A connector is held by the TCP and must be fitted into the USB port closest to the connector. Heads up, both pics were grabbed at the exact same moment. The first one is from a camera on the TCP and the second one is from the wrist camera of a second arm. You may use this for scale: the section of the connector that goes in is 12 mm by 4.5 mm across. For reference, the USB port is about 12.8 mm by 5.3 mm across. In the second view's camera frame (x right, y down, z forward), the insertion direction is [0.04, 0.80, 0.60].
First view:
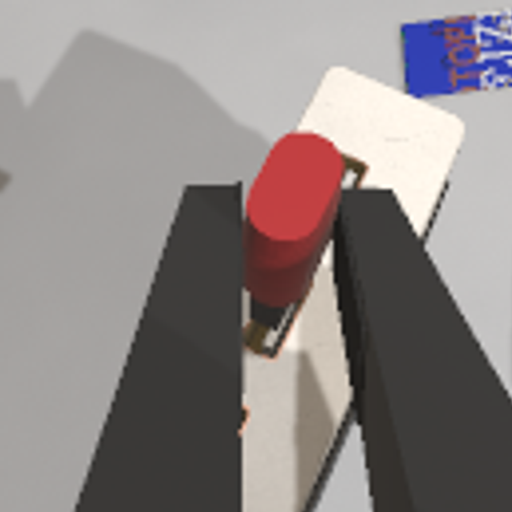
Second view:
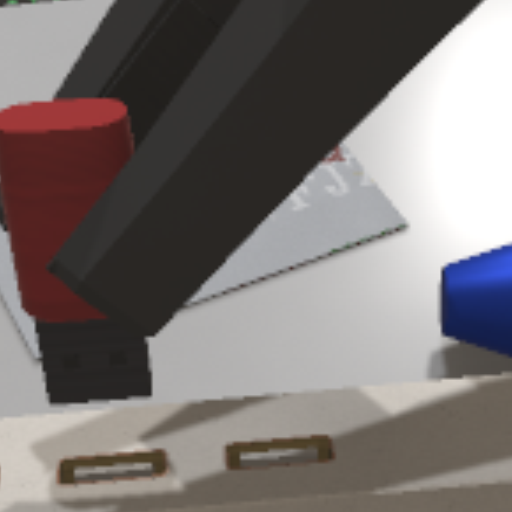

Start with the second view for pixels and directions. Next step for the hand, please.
It's lined up and straight, so guide it straight in.

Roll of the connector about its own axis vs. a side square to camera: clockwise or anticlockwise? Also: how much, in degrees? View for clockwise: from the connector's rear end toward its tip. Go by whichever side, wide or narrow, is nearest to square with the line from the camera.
clockwise, 5°

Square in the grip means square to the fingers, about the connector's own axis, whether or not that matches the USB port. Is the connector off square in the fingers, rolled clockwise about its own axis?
yes
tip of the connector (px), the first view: (281, 286)
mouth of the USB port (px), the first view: (276, 311)
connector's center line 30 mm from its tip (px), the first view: (293, 197)
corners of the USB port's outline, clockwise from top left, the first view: (279, 265), (312, 281), (274, 360), (240, 343)
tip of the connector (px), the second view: (101, 392)
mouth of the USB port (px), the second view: (112, 467)
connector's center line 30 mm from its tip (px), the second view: (64, 149)
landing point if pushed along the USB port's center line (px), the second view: (112, 467)
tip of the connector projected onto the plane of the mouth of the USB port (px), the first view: (277, 312)
